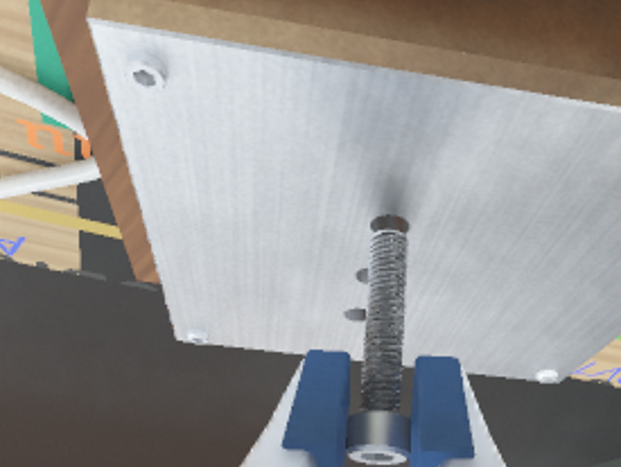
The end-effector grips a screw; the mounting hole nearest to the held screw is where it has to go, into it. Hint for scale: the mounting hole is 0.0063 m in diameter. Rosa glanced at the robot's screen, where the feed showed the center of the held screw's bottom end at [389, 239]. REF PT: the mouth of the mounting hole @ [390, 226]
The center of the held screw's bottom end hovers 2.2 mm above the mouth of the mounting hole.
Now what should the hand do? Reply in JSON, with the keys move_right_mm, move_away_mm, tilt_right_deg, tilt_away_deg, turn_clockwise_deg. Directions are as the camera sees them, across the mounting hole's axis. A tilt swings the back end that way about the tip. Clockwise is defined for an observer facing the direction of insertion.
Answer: {"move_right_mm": 0.0, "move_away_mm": -0.1, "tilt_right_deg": 0, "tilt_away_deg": 0, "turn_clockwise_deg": 0}
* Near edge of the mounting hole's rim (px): [390, 214]
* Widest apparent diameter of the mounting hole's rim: 40 px
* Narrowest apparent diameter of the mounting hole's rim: 22 px
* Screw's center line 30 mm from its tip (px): [379, 423]
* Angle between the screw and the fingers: 42 degrees
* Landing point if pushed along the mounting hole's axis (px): [390, 226]
